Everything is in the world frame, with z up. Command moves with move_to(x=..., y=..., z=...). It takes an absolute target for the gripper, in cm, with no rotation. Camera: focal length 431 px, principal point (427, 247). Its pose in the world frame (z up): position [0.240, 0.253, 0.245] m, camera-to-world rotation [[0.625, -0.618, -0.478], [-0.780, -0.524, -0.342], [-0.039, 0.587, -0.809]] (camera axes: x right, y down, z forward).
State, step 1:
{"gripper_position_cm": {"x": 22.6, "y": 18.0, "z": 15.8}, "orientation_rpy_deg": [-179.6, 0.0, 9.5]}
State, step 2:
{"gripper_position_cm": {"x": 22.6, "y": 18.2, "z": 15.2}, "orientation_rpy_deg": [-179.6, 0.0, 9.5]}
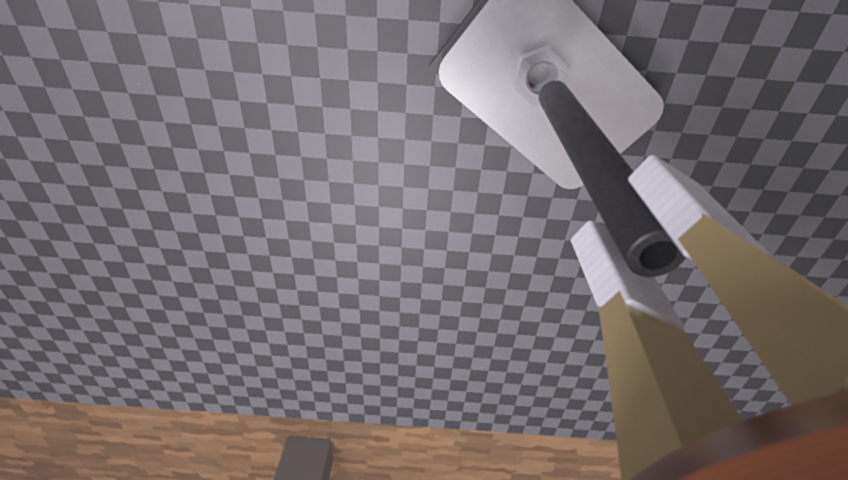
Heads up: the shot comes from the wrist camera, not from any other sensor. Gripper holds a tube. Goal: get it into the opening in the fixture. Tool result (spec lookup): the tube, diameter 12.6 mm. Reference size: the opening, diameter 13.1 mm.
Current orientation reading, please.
[-179.6, 0.0, 9.5]
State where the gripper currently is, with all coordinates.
{"x": 22.6, "y": 18.2, "z": 15.2}
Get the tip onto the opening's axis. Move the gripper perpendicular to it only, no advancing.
move_to(x=22.6, y=18.2, z=15.2)
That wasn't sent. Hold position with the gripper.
move_to(x=22.6, y=18.2, z=15.2)
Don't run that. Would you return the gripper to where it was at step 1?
move_to(x=22.6, y=18.0, z=15.8)
